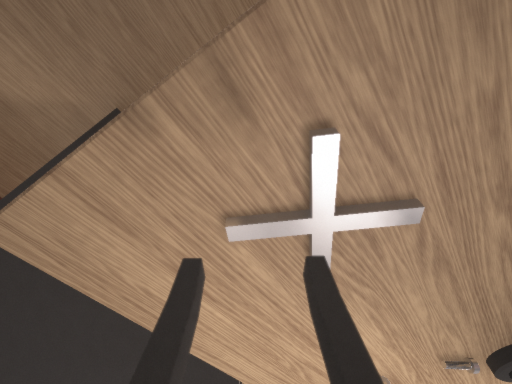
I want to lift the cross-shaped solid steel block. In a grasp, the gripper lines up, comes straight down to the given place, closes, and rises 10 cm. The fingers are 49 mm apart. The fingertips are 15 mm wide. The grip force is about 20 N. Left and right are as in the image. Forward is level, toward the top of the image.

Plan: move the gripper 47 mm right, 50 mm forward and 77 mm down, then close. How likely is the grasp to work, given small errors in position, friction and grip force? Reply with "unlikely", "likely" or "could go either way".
unlikely

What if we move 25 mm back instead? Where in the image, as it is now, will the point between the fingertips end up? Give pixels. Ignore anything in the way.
(254, 297)

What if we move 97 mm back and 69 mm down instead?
(253, 274)
